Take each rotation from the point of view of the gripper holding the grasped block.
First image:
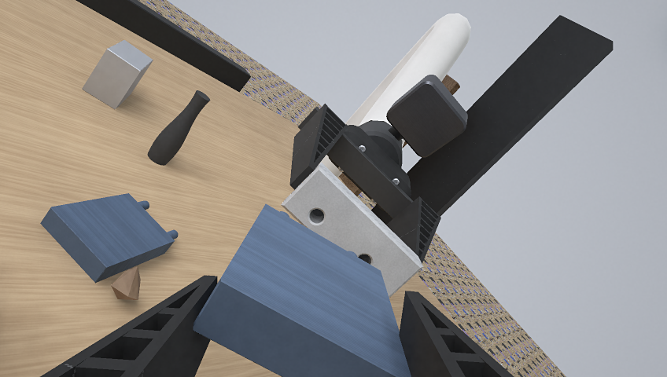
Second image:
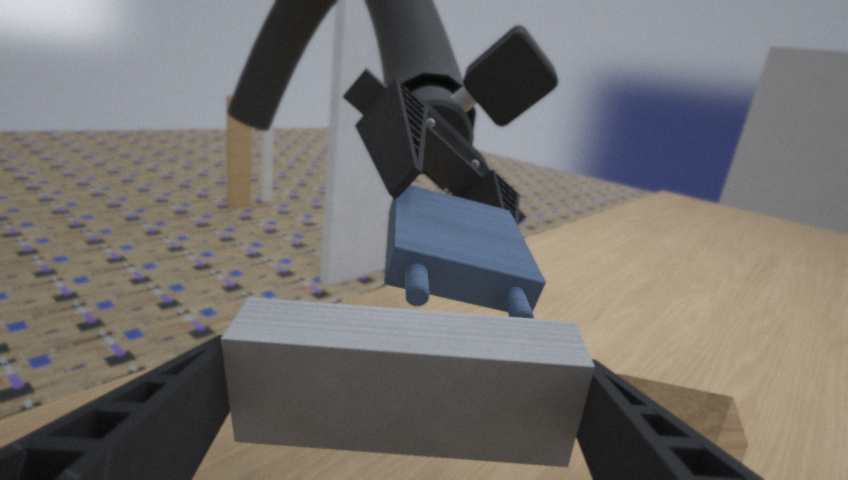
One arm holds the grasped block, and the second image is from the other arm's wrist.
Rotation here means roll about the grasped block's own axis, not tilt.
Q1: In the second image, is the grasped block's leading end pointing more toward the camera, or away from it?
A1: toward

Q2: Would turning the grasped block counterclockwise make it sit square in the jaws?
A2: yes
